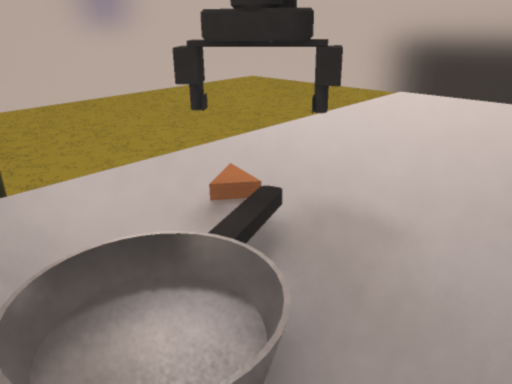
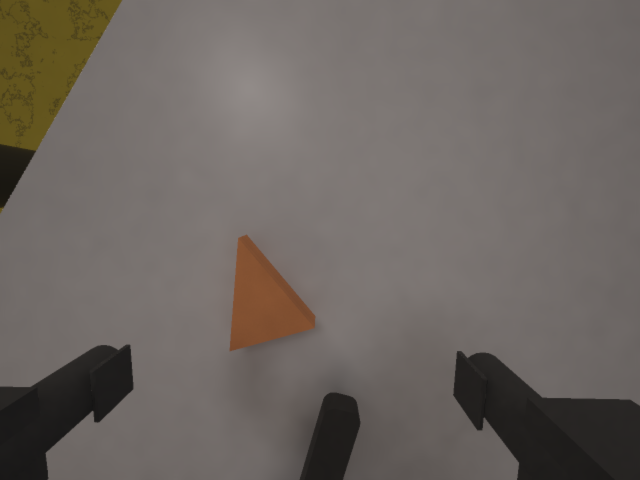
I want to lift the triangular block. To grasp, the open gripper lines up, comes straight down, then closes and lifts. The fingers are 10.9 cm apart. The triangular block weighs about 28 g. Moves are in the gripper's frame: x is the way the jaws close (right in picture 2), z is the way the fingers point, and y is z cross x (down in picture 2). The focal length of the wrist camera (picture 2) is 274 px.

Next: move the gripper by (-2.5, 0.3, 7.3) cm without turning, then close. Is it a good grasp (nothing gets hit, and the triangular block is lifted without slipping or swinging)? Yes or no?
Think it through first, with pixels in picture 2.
Open fingertips: (174, 299) and (354, 302)
Their height above the table: 1.4 cm
Way in: clear.
The fingers overlap it by 0.4 cm from their tips.
Width at the pads: 4.1 cm
Once gripped, the pads press on it about 25° from head-on.
Weight: about 28 g
Center of mass: (264, 301), 0.3 cm horizontally from the middle of where it's gripped
The pads can hold that.
Answer: Yes
